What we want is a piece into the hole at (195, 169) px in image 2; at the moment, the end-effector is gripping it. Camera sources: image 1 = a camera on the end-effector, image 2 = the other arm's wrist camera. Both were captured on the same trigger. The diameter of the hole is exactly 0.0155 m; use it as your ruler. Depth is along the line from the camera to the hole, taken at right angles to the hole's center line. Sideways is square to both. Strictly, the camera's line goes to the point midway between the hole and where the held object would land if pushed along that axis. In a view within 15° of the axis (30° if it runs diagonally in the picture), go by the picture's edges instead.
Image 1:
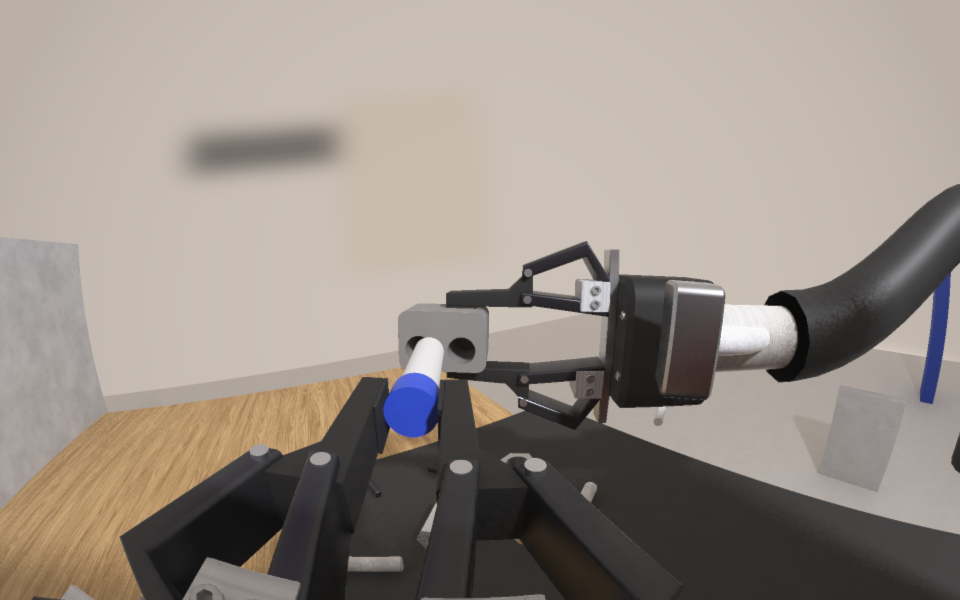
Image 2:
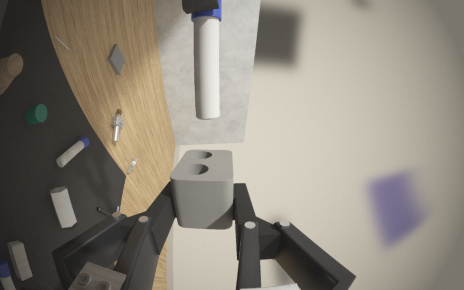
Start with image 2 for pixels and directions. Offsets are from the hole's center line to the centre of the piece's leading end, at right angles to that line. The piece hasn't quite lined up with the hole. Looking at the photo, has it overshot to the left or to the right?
It has overshot to the right.
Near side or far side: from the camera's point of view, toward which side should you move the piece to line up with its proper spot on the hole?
Near side
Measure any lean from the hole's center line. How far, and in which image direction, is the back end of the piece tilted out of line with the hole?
2° to the left
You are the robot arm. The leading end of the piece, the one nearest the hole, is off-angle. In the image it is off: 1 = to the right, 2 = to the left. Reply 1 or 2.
1
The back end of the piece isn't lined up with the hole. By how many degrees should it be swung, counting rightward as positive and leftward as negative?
+2°
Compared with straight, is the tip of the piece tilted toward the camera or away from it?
The tip is tilted 6° away from the camera.
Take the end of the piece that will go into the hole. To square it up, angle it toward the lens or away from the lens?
Toward the lens
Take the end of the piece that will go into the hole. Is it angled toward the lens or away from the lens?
Away from the lens
